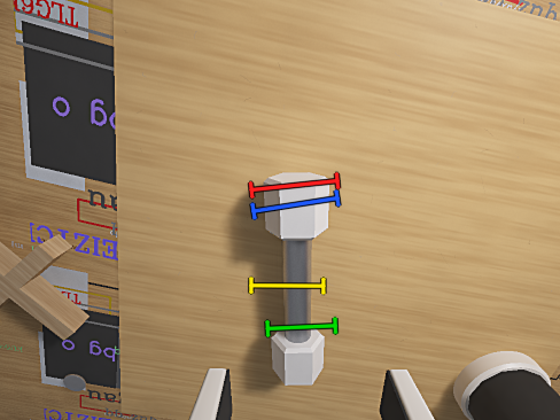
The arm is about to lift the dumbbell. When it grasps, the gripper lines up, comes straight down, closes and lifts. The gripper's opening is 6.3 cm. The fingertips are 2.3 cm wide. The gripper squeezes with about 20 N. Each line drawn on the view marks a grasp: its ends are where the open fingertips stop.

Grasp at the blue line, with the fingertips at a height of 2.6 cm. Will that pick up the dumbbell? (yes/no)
no
